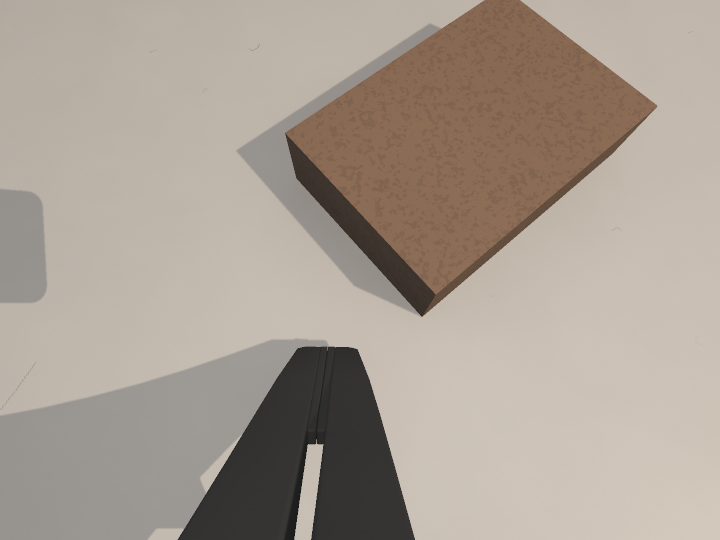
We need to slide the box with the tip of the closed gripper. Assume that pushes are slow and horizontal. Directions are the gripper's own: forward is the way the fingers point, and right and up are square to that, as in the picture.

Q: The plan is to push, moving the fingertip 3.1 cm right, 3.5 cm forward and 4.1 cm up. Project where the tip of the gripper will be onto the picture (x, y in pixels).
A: (415, 209)

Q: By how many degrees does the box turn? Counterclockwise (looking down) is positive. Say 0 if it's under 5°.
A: 0

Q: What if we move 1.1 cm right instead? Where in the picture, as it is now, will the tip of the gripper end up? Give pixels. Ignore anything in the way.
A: (359, 352)
